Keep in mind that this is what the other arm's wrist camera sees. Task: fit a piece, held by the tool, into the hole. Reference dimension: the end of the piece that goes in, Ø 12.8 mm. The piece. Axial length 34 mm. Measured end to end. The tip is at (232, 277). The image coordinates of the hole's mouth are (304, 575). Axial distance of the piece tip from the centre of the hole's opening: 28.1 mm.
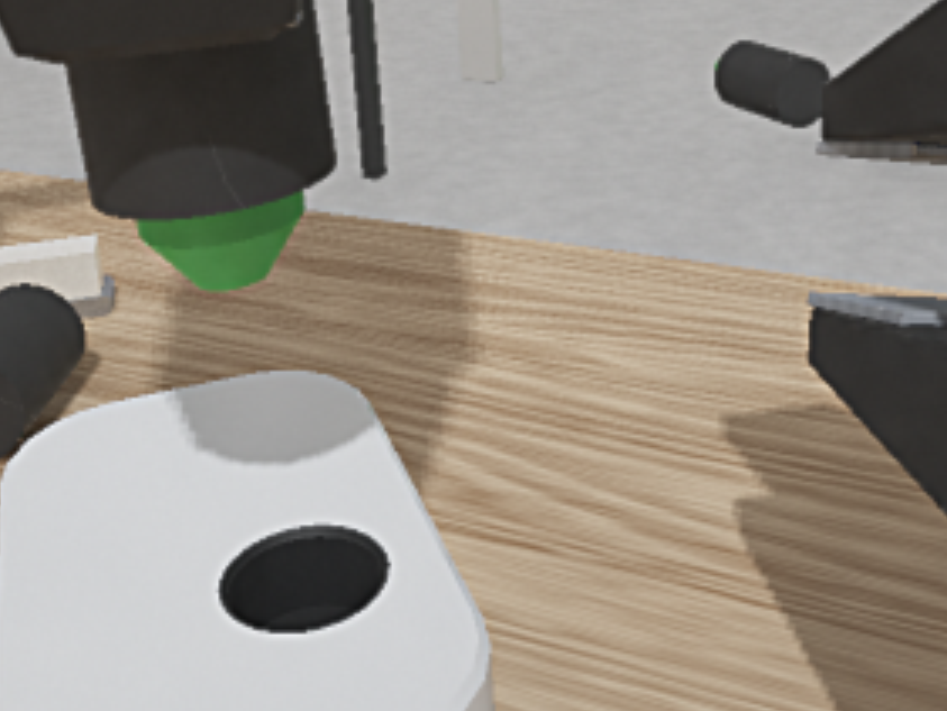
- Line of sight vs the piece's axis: 70 deg
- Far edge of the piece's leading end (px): (232, 265)
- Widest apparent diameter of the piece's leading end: 74 px
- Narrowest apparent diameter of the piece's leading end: 24 px
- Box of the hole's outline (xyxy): [227, 529, 380, 627]
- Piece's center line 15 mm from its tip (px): (201, 91)

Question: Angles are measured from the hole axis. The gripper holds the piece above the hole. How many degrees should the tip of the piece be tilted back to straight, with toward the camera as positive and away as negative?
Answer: -3°

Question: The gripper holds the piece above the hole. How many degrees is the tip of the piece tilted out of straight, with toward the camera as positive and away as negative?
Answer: +3°
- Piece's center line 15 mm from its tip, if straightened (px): (210, 93)

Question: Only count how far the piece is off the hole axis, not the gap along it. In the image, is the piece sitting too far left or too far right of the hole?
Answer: Left
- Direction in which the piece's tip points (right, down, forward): [0.11, 0.97, 0.24]

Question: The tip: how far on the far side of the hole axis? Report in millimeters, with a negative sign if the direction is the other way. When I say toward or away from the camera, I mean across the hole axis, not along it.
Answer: -0.1
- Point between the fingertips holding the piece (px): (197, 14)
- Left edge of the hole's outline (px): (227, 590)
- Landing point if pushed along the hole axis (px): (270, 582)

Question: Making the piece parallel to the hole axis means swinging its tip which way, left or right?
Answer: Left
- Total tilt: 4 deg
